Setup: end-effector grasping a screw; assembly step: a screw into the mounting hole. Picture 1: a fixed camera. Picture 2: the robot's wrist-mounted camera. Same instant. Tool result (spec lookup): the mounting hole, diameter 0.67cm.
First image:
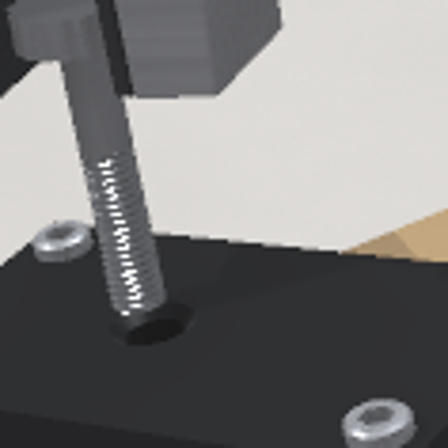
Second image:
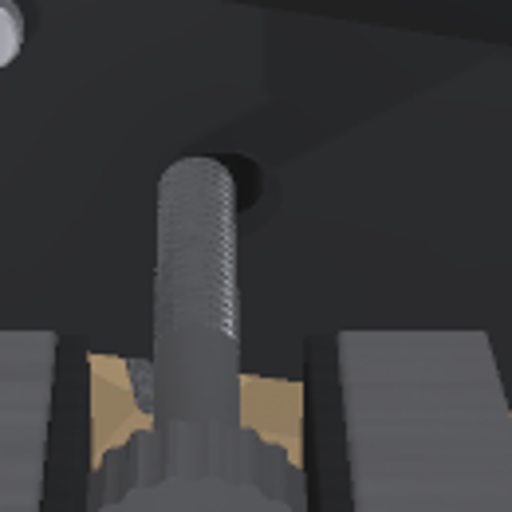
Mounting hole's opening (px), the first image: (152, 323)
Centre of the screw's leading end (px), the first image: (139, 302)
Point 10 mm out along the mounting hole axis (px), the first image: (131, 239)
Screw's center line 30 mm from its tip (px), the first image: (83, 41)
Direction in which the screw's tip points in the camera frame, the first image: [0.20, 0.95, 0.23]
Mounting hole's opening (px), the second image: (223, 194)
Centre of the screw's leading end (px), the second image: (196, 185)
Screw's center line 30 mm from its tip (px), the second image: (196, 495)
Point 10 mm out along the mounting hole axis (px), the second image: (224, 286)
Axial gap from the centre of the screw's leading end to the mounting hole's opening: 1.3 mm
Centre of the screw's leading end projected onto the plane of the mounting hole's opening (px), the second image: (196, 174)
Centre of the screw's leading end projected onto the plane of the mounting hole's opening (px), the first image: (142, 313)
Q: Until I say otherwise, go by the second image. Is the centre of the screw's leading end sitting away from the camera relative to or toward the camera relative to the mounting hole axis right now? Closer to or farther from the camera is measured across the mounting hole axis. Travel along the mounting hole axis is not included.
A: Toward
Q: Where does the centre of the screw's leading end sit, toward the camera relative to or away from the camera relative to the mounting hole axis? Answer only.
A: Toward
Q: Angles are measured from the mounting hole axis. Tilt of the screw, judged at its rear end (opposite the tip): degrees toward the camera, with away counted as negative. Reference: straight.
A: 2°
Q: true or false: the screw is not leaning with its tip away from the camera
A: false
